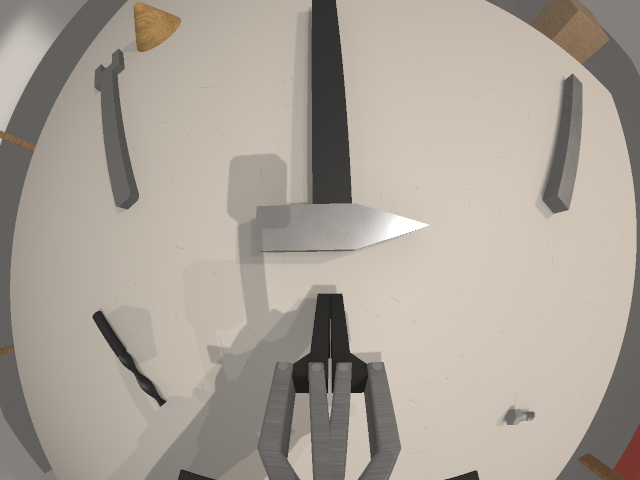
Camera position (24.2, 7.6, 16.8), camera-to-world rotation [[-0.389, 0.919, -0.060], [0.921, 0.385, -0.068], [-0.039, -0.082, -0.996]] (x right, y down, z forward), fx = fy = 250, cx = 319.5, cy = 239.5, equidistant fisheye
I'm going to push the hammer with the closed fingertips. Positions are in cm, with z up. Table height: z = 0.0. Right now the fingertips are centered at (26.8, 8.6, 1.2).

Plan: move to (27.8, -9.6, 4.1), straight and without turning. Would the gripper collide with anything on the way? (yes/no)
no
